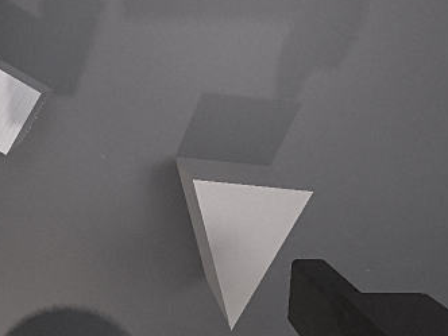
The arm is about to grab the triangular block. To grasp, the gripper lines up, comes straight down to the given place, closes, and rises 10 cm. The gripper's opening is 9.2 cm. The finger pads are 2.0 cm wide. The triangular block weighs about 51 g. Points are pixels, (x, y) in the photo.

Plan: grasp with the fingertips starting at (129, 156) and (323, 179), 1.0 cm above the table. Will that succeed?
Yes
